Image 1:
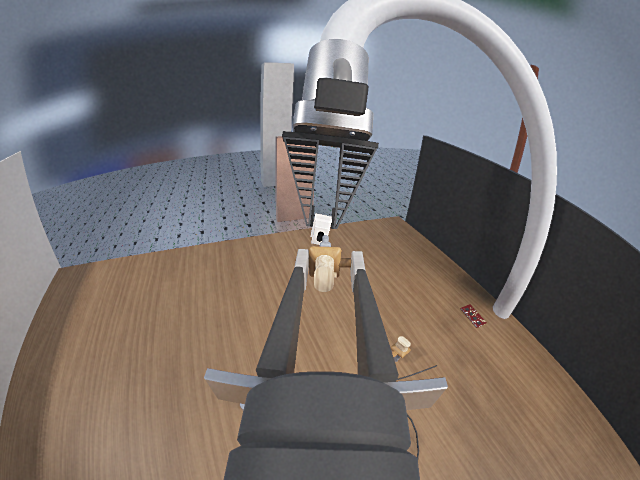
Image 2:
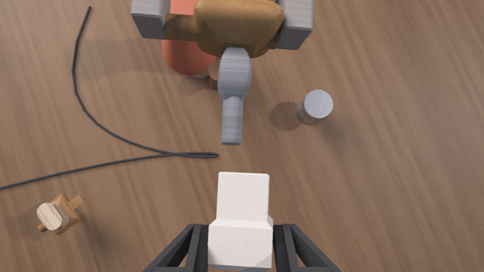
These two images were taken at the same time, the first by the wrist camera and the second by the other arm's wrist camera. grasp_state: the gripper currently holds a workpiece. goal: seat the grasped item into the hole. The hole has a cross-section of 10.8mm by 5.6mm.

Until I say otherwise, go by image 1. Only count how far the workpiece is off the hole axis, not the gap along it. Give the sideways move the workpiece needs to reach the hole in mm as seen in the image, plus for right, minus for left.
-4.7 mm

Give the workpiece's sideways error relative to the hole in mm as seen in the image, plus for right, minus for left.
+4.7 mm

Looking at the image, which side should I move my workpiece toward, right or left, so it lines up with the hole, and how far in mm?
Left, 4.7 mm

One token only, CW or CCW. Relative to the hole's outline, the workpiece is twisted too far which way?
CCW

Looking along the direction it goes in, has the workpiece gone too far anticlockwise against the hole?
Yes

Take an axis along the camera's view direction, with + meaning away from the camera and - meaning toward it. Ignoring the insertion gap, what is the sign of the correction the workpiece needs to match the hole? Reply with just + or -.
+

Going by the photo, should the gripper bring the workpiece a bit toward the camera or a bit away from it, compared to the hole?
A bit away from the camera, 1.5 mm.
